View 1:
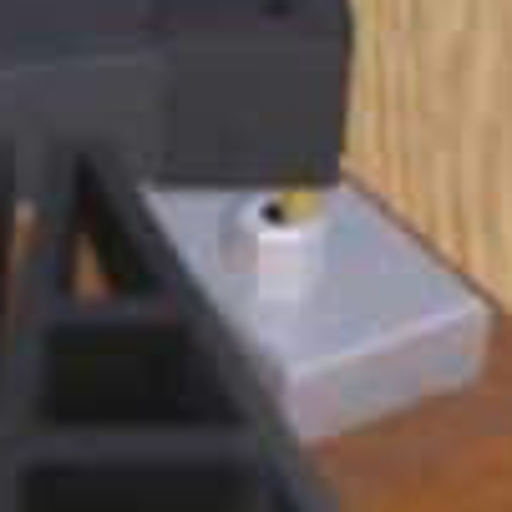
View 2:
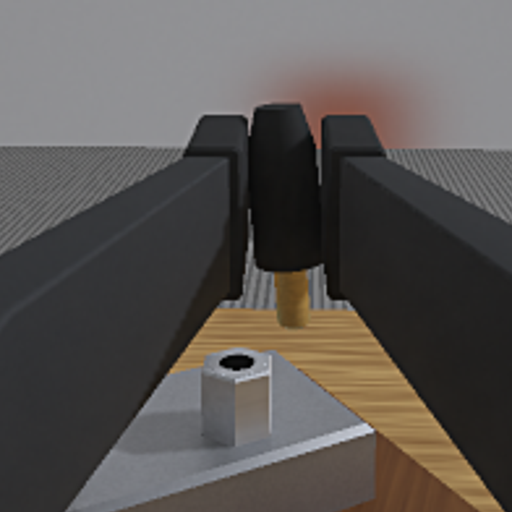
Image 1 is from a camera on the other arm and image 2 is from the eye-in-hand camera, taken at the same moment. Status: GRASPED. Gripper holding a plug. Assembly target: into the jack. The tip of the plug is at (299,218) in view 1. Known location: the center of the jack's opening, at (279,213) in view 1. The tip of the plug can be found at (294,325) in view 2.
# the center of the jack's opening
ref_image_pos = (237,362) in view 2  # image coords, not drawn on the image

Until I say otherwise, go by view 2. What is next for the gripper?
Swing the plug's upper end 4 degrees to the right, pivoting on its bottom. Move the plug 0.95 cm to the left and 0.19 cm nearer to the camera. Then push it straight in.

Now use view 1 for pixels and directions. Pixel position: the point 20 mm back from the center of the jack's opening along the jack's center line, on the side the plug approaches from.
(285,93)

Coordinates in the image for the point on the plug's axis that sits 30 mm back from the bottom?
(313,21)

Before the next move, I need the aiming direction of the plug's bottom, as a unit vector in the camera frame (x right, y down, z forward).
[-0.08, 0.96, 0.27]

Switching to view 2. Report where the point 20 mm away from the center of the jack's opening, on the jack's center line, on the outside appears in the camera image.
(236,244)

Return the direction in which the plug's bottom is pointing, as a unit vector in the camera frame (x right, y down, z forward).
[0.07, 0.99, 0.08]

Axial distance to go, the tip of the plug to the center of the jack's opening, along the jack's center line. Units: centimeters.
0.54 cm

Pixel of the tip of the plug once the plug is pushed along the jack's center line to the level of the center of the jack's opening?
(294,357)

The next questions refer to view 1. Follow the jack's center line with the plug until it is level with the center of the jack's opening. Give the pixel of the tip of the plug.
(297,251)
